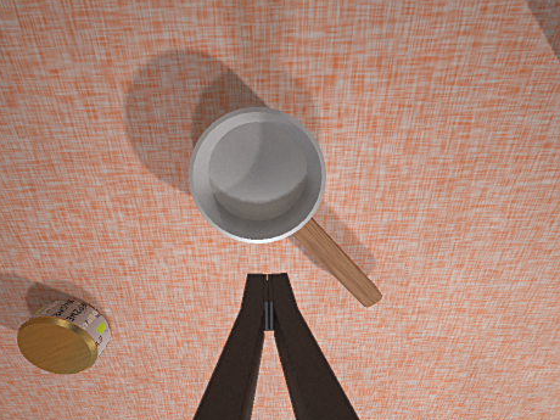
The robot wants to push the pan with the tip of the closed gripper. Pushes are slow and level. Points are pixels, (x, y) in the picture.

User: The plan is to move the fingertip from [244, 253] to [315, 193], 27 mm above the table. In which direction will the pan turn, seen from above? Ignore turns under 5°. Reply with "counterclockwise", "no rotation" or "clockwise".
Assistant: counterclockwise
